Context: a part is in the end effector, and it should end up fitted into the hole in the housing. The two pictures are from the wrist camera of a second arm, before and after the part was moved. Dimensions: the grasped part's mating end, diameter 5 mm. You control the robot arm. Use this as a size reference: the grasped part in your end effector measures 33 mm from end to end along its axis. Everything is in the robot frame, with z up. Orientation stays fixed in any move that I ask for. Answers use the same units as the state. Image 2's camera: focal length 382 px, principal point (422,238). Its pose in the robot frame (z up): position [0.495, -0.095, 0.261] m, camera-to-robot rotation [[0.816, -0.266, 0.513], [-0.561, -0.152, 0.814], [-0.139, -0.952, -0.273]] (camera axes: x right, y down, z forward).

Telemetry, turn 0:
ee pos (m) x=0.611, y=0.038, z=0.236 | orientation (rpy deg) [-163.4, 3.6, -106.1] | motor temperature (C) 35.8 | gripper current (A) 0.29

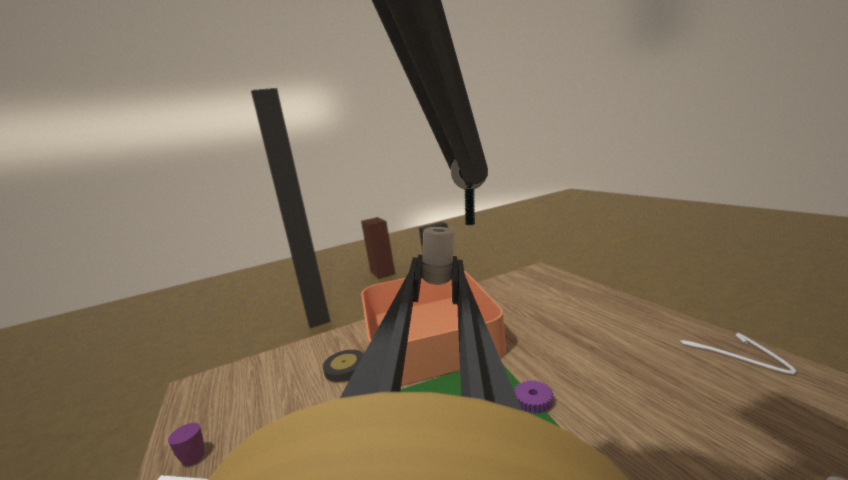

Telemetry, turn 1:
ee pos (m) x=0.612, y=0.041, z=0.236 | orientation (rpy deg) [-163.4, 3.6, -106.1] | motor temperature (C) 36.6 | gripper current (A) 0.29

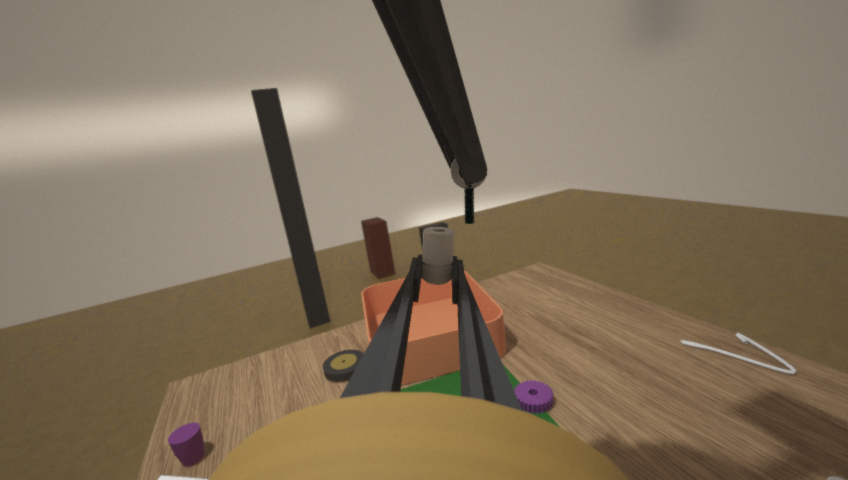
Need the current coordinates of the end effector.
x=0.612, y=0.041, z=0.236
